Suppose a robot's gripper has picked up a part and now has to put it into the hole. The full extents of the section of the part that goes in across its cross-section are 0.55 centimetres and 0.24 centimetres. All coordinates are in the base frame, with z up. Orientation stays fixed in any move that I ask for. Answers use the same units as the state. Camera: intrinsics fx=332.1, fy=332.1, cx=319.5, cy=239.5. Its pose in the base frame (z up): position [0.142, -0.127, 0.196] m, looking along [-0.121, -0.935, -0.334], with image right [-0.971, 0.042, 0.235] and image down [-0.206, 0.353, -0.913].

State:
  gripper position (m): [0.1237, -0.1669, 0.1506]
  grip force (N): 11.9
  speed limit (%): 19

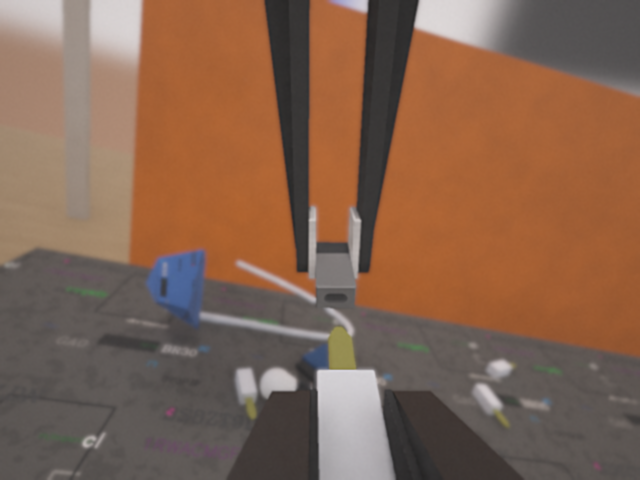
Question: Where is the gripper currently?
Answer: [0.1237, -0.1669, 0.1506]
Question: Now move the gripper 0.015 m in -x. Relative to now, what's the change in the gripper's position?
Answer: [-0.0150, 0.0000, 0.0000]
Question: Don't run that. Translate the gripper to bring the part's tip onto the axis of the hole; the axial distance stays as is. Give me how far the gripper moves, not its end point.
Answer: [0.0000, 0.0000, -0.0003]
